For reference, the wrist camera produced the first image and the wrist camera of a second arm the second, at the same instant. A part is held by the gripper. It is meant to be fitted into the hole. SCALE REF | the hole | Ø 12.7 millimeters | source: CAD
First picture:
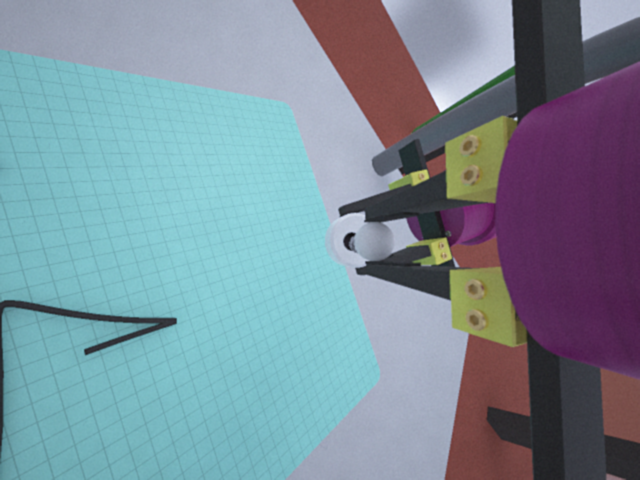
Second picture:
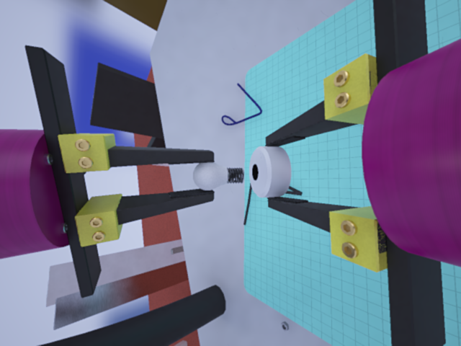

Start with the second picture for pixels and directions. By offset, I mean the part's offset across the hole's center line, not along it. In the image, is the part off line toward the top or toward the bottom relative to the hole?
Toward the bottom
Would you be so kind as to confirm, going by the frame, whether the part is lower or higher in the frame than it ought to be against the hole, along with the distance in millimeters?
Lower, 2.2 mm
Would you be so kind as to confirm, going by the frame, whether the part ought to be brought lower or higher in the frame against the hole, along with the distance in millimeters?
Higher, 2.2 mm
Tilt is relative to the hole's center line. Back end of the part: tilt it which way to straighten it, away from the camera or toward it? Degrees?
Toward the camera, 2°
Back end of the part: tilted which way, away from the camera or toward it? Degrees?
Away from the camera, 2°
